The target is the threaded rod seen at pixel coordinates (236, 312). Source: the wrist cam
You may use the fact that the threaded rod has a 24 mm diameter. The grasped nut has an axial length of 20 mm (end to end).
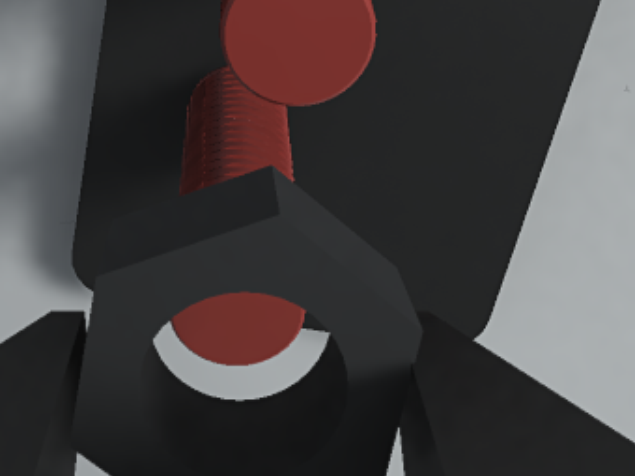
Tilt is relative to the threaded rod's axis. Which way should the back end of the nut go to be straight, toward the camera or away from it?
Away from the camera, by 10°.
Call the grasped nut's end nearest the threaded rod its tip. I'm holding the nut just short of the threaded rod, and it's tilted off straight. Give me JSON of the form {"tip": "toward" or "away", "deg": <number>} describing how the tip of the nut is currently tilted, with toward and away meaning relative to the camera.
{"tip": "away", "deg": 10}
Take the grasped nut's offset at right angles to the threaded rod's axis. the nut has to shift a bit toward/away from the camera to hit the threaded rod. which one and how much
away, 18.8 mm
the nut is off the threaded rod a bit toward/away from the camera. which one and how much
toward, 18.8 mm
